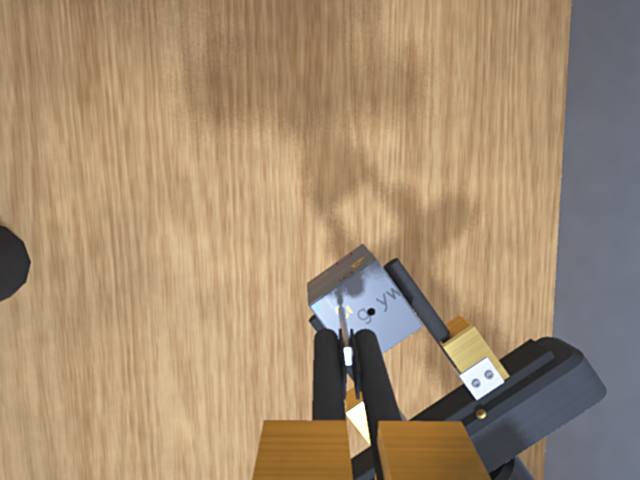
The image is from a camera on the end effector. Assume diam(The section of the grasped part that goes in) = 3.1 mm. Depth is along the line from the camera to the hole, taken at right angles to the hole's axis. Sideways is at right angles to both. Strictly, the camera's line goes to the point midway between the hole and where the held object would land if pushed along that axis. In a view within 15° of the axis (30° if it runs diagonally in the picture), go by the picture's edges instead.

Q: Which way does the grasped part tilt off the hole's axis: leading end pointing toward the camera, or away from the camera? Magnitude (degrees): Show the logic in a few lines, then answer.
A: If it were straight, the grasped part would be seen about 22° from end-on
It's seen about 26° from end-on
Its tail end leans 26 - 22 = 4° away from the camera, so its leading end points toward the camera
Answer: 4 degrees toward

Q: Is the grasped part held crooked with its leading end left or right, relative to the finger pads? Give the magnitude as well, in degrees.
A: 0 degrees

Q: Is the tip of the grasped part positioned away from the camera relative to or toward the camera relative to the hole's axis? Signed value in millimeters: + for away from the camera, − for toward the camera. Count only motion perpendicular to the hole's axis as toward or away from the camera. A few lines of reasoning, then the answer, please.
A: Leading end at (340, 304), hole at (371, 311)
Gap along the axis ≈ 0.1 mm
Pushed straight in, it lands at (340, 304)
Its miss has a component of 18.2 px toward the camera
Scale that way ≈ 2.04 px/mm
Offset = 18.2 / 2.04 = 8.9 mm
Answer: -8.9

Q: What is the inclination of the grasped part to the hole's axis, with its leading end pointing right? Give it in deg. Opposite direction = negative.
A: 4
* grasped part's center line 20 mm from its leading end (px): (343, 326)
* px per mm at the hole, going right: 2.2
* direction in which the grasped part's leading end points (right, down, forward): [0.00, -0.26, 0.97]
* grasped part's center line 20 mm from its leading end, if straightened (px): (346, 322)
